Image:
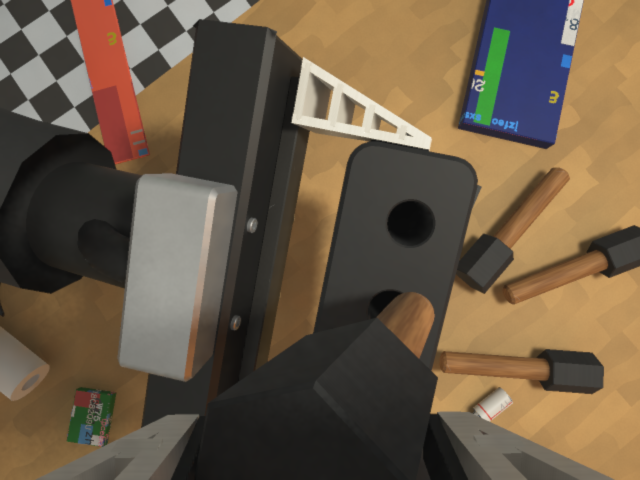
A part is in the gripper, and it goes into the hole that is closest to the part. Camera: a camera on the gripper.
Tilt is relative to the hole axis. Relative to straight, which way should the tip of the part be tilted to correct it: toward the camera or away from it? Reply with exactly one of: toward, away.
toward
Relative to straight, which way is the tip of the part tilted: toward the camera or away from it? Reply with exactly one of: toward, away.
away
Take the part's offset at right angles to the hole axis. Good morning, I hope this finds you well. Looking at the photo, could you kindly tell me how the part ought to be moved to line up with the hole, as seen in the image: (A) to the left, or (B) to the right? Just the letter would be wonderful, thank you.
A
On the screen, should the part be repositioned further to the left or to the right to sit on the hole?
It should be repositioned further to the left.
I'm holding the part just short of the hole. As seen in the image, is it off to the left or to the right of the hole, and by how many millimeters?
To the right, 6 mm
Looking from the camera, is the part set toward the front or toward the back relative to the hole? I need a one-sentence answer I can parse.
It is set toward the front.
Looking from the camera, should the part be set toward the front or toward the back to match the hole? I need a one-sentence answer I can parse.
It should be set toward the back.
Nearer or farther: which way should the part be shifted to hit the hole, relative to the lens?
Farther
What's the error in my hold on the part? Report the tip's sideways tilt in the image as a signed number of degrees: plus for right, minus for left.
12°
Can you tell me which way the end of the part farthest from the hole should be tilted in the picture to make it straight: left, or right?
Right
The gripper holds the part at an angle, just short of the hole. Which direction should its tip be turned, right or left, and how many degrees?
Left, 12 degrees
